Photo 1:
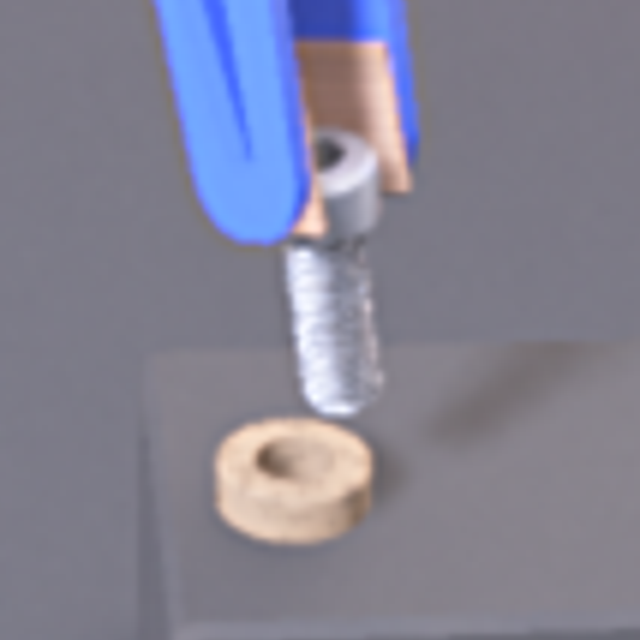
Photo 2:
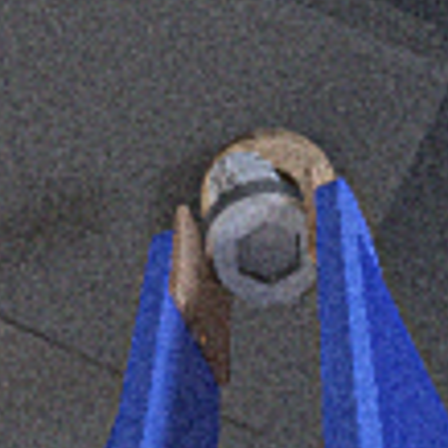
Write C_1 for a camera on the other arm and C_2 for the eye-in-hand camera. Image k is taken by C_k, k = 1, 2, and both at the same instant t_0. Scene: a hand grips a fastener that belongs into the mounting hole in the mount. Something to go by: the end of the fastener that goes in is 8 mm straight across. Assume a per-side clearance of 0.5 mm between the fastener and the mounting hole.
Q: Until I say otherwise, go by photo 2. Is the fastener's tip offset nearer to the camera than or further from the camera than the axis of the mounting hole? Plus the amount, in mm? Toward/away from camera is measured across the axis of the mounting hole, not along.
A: Nearer, 4.6 mm
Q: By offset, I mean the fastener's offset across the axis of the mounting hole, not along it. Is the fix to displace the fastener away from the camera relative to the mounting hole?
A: Yes
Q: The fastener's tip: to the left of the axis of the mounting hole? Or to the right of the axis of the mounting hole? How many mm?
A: Left, 3.6 mm
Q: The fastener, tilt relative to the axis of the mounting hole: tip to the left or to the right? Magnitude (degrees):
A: Left, 9 degrees
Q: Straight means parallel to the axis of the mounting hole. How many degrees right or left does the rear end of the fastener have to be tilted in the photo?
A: 9° left.
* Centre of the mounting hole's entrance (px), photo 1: (294, 458)
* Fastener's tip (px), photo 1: (343, 391)
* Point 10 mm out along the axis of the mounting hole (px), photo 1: (297, 378)
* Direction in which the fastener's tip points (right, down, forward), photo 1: [0.12, 0.80, 0.59]
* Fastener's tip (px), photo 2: (241, 181)
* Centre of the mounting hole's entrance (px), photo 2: (267, 200)
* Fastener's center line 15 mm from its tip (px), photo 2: (254, 216)
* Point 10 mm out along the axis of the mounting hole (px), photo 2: (262, 222)
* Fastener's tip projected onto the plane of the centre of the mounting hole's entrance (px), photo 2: (248, 160)
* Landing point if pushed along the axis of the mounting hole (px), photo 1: (339, 476)
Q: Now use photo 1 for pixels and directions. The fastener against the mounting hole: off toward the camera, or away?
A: toward the camera
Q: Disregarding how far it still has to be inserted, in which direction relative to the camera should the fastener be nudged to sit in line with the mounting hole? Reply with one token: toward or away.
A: away
